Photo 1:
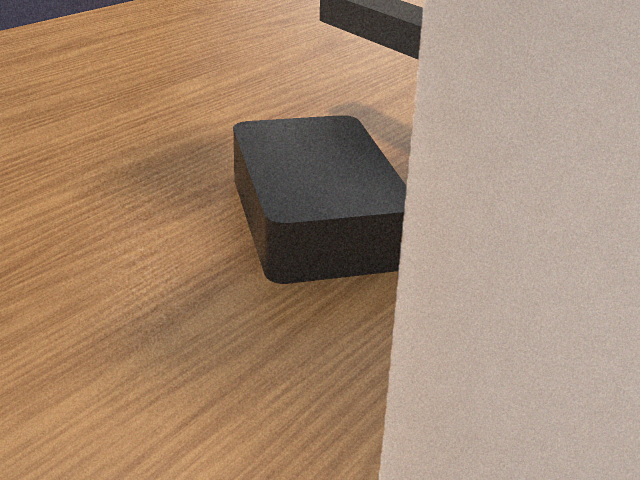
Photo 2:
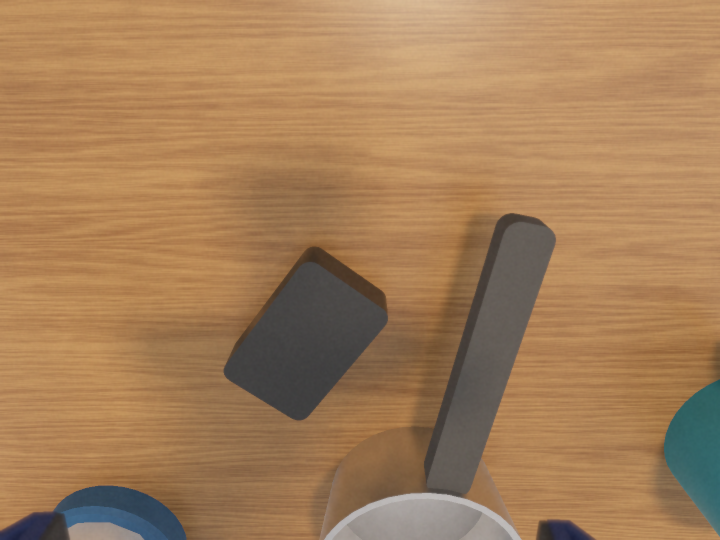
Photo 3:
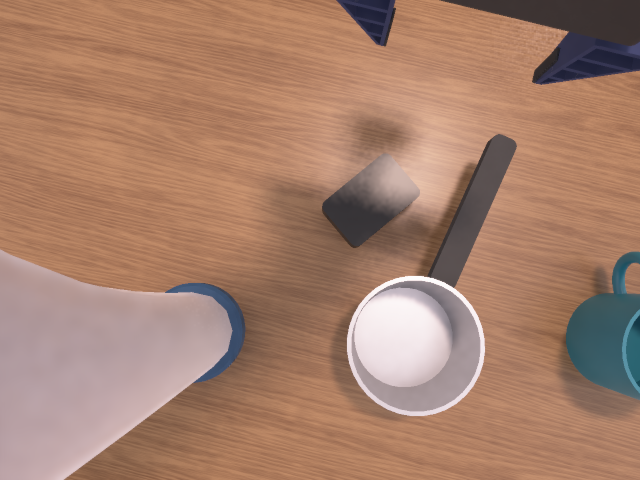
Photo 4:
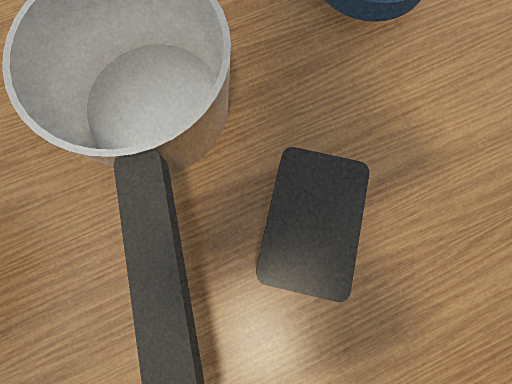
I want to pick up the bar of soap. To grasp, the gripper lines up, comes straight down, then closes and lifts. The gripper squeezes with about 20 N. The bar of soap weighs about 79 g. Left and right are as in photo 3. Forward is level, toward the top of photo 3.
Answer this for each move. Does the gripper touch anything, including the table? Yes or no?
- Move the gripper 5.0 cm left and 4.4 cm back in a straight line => No
